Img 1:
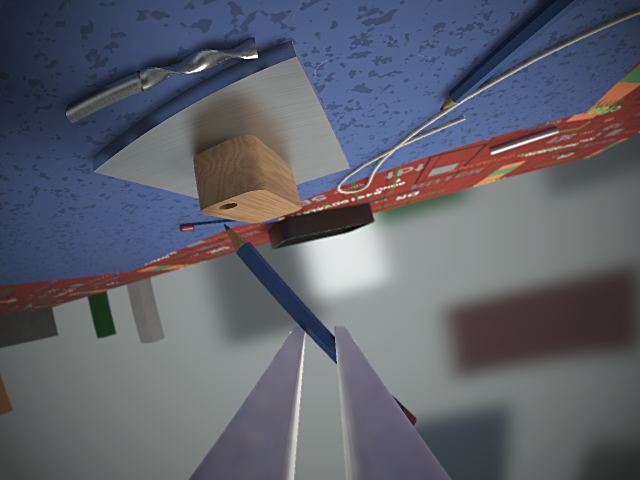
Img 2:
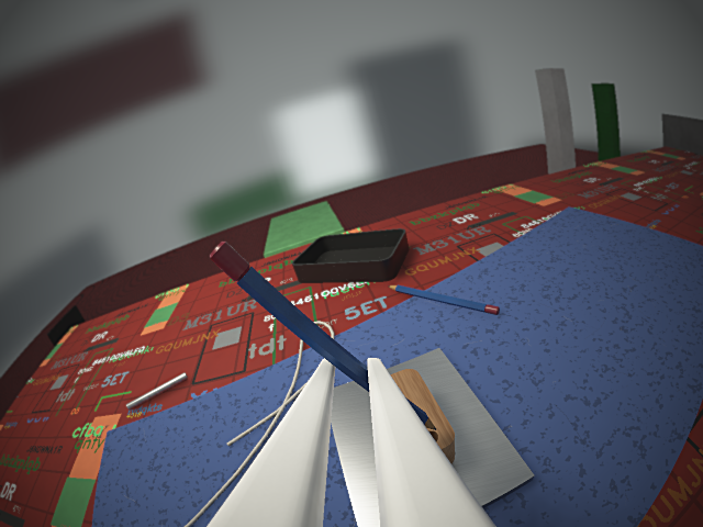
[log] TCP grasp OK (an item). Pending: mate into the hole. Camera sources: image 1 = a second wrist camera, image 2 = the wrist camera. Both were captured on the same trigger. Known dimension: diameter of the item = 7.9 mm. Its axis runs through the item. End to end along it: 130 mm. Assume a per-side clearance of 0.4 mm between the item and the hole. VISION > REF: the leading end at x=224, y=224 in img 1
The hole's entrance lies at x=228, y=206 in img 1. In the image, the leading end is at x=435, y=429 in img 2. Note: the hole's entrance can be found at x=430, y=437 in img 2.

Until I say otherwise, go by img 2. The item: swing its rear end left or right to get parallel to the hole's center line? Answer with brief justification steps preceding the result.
Leading end at x=435, y=429
50 mm back along its center line: x=373, y=383
If it were straight, that would be at x=427, y=364
The difference has a component of 57.3 px left
At about 2.49 px/mm, that's 57.3 / 2.49 = 23.0 mm
Its rear end leans asin(23.0 / 50) = 27° that way, so its leading end points right
Answer: Right
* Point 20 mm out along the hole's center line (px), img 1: x=237, y=250
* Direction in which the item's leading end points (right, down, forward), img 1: [-0.67, -0.74, 0.05]
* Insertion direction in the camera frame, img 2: [0.25, 0.87, 0.42]
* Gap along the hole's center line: 7.5 mm
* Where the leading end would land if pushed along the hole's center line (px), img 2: x=436, y=436
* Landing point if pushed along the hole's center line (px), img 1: x=221, y=208
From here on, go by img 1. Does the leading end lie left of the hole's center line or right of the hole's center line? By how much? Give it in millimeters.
Left, 3.3 mm
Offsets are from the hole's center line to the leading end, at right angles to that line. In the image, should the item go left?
No
